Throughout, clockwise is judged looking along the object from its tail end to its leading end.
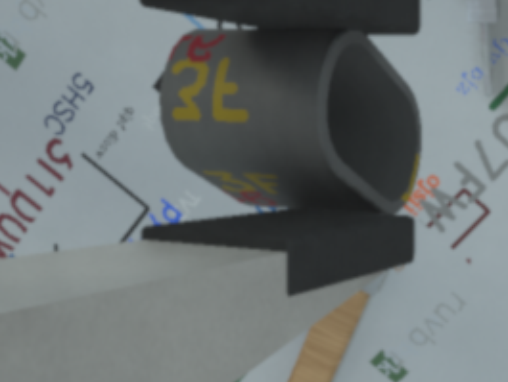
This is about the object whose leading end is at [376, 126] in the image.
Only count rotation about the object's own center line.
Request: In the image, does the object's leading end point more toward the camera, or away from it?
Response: toward
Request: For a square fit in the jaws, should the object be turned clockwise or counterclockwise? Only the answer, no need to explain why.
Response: clockwise
